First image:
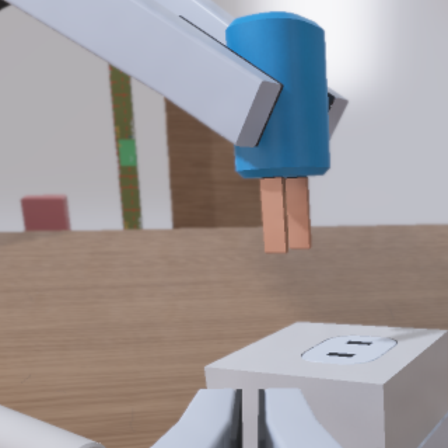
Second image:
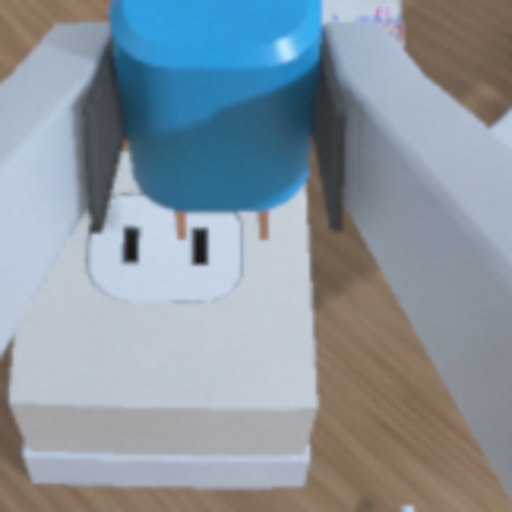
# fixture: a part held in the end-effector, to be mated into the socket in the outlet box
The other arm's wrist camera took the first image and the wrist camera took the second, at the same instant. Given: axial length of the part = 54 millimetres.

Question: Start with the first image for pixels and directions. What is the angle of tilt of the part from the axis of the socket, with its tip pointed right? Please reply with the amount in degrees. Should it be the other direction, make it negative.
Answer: -1

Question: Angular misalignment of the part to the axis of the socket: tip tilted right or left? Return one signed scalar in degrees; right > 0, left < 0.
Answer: -1

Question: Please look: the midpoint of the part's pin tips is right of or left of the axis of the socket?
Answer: Left

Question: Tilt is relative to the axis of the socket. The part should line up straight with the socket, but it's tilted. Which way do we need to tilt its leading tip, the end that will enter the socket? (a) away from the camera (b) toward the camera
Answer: a

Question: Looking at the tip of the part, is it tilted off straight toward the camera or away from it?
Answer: Toward

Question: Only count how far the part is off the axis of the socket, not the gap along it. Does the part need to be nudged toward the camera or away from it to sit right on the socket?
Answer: Away from it

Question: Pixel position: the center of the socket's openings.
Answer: [350, 348]

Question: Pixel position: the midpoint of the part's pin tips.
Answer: [289, 251]

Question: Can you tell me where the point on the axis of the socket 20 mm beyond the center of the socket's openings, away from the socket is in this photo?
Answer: [346, 278]

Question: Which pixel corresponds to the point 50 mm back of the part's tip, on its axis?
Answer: [276, 42]

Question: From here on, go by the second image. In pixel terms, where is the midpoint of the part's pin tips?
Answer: [222, 223]

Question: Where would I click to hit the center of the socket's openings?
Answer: [165, 246]

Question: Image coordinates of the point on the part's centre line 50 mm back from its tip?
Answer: [216, 13]

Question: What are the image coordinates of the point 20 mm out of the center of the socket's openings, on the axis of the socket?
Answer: [163, 188]

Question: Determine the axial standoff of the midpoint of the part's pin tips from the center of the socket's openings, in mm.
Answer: 28.9 mm

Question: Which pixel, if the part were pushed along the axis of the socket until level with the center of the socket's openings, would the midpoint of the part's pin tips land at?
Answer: [218, 304]

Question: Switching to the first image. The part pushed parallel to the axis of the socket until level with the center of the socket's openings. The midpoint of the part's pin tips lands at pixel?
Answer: [297, 355]
